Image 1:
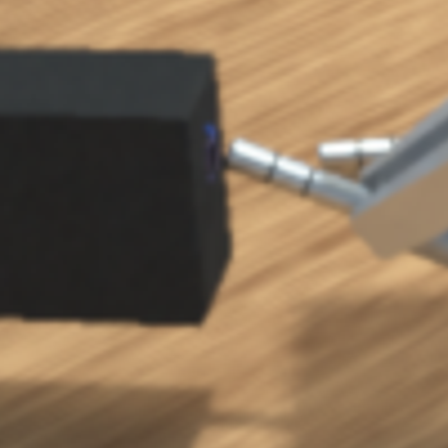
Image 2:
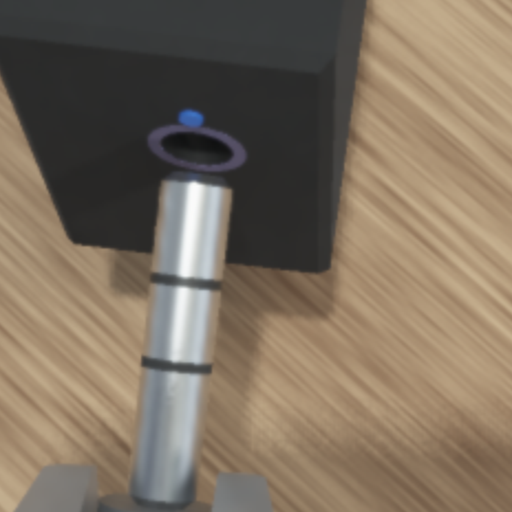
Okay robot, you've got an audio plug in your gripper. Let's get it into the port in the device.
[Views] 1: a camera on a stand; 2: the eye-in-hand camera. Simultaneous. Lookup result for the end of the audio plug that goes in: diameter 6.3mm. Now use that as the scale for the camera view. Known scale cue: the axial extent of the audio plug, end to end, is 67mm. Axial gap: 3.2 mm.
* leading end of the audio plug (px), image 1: (227, 151)
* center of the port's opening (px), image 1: (211, 159)
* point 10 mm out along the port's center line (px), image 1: (261, 161)
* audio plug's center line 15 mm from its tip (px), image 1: (298, 179)
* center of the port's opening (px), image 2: (196, 148)
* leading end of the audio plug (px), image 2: (198, 174)
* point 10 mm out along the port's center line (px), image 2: (180, 250)
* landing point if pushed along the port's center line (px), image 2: (203, 142)
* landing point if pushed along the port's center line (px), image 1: (211, 151)
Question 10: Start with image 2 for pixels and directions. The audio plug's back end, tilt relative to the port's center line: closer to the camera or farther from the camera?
farther
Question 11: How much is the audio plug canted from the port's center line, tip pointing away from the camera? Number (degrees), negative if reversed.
-22
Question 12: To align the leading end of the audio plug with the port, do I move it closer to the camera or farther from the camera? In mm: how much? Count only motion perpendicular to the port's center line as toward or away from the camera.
1.6 mm farther
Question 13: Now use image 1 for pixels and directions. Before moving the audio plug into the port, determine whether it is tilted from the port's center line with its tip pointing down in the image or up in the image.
up
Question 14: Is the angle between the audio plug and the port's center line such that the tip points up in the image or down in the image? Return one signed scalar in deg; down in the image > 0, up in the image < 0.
-19
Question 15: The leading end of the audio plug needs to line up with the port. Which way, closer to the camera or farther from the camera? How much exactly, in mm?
0.1 mm farther
